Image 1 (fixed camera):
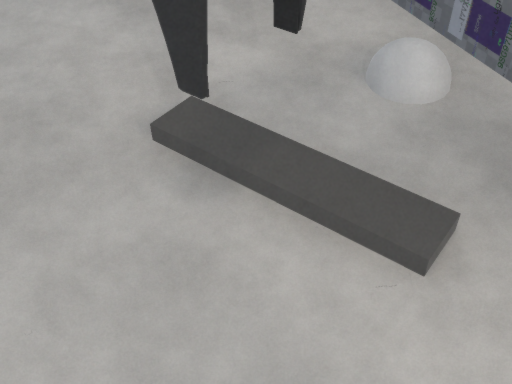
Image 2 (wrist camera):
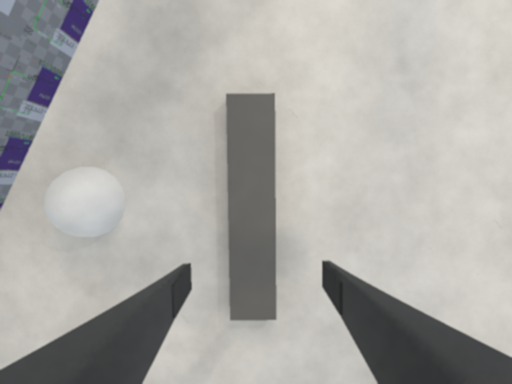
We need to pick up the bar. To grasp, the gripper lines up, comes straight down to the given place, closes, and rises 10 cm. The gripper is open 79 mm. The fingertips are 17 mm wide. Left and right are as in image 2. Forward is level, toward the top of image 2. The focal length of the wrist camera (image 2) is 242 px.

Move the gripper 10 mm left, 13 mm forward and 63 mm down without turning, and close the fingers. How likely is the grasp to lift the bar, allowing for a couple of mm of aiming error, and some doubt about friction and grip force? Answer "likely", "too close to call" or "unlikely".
too close to call
